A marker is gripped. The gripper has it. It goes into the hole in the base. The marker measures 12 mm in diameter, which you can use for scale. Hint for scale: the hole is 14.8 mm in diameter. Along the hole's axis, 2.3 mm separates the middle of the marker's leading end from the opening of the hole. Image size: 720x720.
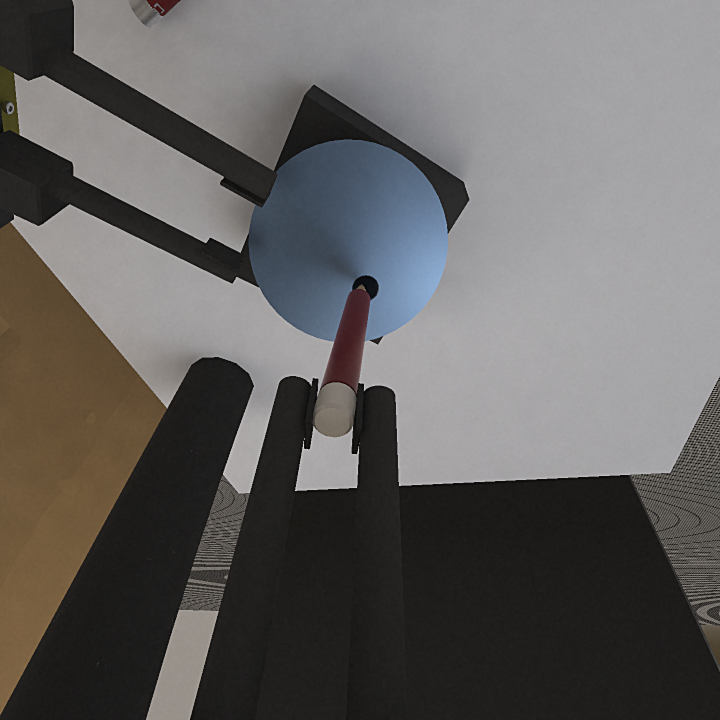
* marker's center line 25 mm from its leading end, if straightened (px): x=365, y=299
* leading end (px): x=362, y=284
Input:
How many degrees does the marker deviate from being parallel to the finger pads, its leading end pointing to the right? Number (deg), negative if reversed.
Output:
+3.4
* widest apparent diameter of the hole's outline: 26 px
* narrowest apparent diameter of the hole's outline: 24 px
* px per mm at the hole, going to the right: 1.7
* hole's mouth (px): x=365, y=288
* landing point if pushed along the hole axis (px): x=361, y=283
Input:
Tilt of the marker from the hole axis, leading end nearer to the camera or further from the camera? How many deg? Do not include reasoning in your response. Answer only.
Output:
2.6 deg further
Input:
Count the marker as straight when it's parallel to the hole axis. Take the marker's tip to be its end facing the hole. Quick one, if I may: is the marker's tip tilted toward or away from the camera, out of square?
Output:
Away
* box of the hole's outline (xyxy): [352, 276, 378, 300]
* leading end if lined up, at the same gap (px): x=365, y=289
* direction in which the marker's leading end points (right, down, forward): [0.09, -0.47, 0.88]
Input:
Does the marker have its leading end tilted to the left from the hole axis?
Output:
no
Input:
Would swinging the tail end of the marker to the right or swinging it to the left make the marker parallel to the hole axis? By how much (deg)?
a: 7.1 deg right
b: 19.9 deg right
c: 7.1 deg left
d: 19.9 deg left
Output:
a
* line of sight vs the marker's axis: 17.2 deg
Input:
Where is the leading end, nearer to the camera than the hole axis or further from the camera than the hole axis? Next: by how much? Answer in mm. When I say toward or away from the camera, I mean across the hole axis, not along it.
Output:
3 mm nearer
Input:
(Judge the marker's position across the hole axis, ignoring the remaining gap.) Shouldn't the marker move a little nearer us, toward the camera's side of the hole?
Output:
No
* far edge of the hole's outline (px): x=368, y=300
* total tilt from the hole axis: 7.6 deg
